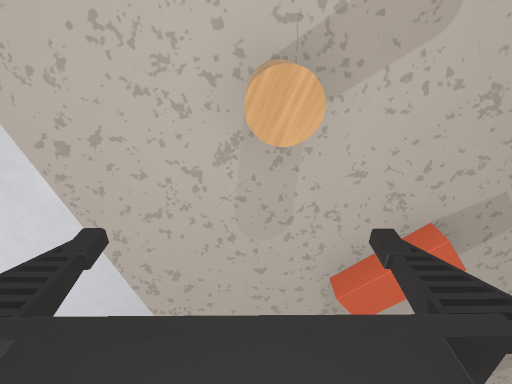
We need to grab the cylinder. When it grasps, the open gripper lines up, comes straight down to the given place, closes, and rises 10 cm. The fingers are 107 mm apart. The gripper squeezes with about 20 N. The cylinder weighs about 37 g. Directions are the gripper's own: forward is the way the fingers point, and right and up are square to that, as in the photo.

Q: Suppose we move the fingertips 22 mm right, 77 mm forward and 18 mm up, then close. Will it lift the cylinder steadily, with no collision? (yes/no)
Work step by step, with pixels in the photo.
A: Open fingertips: [193, 135] and [363, 137]
Their height above the table: 24 mm
Way in: clear.
The fingers overlap it by 17 mm from their tips.
They meet a corner or a slope.
That's too steep for friction to hold.
Answer: no

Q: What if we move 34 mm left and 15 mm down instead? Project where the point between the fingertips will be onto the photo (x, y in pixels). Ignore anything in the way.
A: [161, 263]

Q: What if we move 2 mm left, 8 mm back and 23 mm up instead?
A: [233, 195]

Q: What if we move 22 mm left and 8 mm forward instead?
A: [190, 224]

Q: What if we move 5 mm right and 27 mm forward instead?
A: [251, 202]
